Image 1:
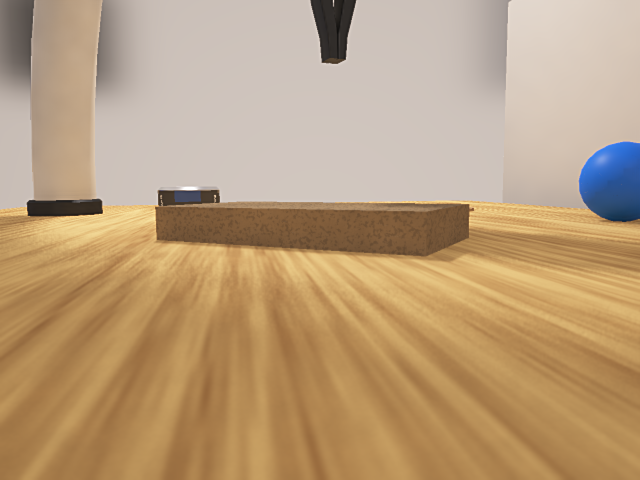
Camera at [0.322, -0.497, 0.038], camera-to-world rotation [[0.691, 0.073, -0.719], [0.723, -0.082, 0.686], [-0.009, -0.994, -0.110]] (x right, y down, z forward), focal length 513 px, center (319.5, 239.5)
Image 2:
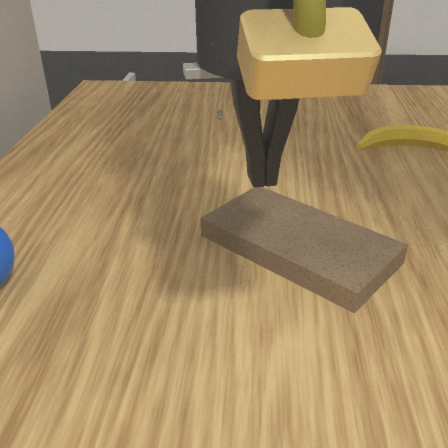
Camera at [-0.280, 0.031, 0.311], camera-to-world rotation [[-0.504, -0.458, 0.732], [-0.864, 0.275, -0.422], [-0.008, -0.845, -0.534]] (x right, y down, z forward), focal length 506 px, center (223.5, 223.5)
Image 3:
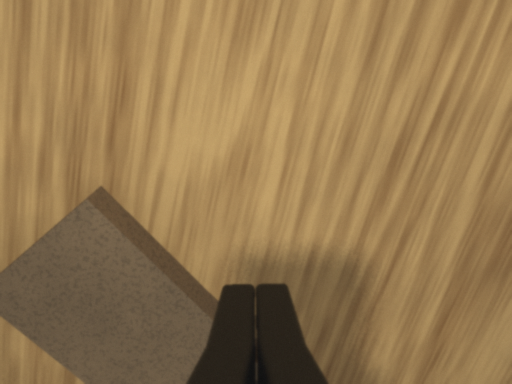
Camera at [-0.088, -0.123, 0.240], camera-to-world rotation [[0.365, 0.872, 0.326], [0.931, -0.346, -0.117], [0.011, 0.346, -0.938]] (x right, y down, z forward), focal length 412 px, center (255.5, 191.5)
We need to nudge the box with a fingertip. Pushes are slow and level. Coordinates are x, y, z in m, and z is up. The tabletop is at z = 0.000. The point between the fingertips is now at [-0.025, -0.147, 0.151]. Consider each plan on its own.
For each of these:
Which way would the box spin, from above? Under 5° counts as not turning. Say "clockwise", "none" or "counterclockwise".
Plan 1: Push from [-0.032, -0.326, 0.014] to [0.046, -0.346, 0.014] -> counterclockwise
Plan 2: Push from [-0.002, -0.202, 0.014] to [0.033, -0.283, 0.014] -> counterclockwise
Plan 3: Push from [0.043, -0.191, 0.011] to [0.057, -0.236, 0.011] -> none
